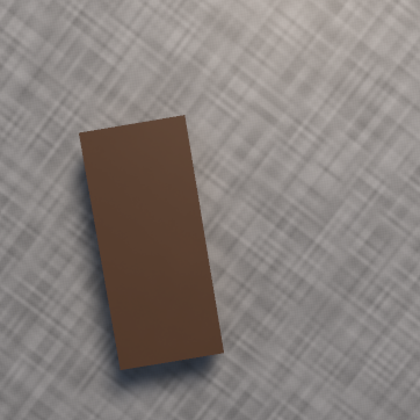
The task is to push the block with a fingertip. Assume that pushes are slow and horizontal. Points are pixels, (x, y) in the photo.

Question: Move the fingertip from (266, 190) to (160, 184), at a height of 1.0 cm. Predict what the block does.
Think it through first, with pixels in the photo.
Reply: In the photo, it goes mostly left.
The center of mass is at (154, 243).
The push's line passes above the center of mass.
Pushing left, above the center of mass, turns it counterclockwise.
Answer: It slides, and turns counterclockwise by about 25° (seen from above).
